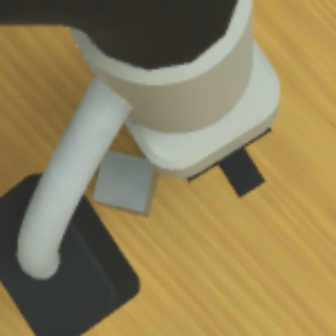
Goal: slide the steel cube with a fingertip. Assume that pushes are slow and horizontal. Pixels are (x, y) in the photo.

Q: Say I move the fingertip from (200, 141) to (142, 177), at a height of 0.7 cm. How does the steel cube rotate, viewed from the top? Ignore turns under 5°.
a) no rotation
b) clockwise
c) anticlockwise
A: a
